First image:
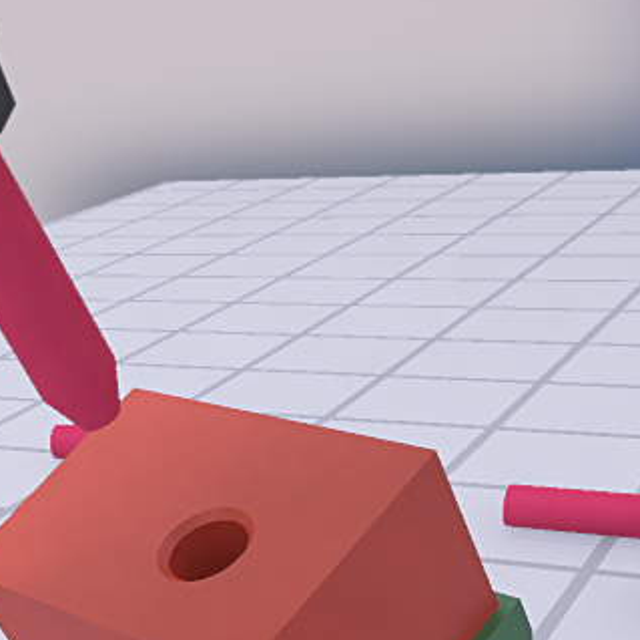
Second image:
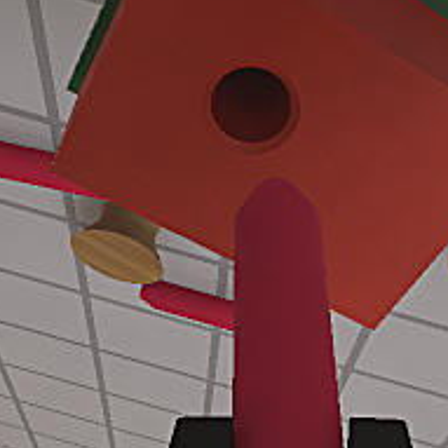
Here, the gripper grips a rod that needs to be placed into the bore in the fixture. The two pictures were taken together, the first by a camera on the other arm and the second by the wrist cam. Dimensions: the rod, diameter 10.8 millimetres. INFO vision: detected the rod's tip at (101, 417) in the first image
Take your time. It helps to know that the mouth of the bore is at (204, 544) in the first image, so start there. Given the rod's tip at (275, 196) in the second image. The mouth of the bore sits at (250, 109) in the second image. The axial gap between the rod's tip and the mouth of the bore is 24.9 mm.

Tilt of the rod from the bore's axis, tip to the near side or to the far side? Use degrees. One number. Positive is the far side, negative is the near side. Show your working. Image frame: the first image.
If it were straight, the rod would be seen about 59° from end-on
It's seen about 64° from end-on
Its tail end leans 64 - 59 = 5° to the far side, so its tip points to the near side
Answer: -5
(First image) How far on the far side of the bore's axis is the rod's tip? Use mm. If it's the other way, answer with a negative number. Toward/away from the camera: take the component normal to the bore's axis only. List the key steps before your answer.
The first image: tip at (101, 417), bore at (204, 544)
The second image: tip at (275, 196), bore at (250, 109)
Let g be the gap along the axis, d the offset away from the first image's camera, and s the offset to the right in the first image
s ≈ -3.8 mm
In the first image it looks 20.9 mm out along the axis: 0.8 g + 0.6 d + 0.01 s = 20.9
In the second image it looks 4.1 mm across the axis (right is positive): 0.58 d - 0.81 s = 4.1
Solving: g = 24.9 mm, d = 1.8 mm
Answer: 1.8
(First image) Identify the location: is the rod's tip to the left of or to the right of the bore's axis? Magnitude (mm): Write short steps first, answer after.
Tip at (101, 417), bore at (204, 544)
Gap along the axis ≈ 24.9 mm
Pushed straight in, it lands at (177, 551)
Its miss has a component of 27.5 px left
Scale that way ≈ 7.24 px/mm
Offset = 27.5 / 7.24 = 3.8 mm
Answer: 3.8 mm left
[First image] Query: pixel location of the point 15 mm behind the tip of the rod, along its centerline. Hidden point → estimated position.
(46, 323)
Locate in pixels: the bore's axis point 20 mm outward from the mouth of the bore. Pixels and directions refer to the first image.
(145, 436)
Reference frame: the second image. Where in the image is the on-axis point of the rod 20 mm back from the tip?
(280, 300)
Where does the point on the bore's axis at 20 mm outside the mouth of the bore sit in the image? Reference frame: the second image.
(244, 180)
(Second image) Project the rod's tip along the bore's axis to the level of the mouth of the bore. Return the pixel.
(278, 107)
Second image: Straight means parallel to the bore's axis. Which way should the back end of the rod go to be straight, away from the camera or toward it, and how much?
Toward the camera, 4 degrees.
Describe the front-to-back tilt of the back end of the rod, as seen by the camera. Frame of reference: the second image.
Leaning away from the camera
